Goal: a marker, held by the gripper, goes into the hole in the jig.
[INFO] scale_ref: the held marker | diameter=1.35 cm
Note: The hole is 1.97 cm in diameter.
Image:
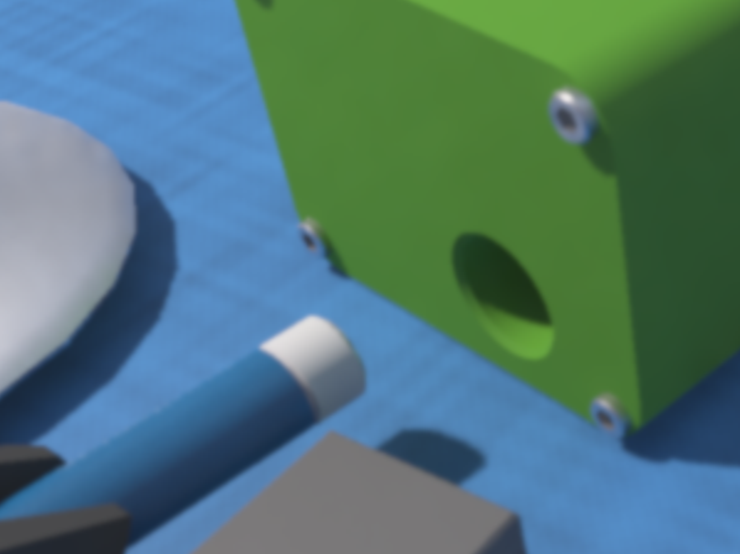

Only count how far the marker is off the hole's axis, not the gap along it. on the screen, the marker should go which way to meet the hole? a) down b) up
a

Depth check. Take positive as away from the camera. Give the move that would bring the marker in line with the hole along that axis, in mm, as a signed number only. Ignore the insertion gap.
-6.6

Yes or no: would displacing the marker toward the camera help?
Yes

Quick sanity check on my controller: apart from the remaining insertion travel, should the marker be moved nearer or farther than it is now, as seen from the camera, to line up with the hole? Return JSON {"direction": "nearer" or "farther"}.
{"direction": "nearer"}
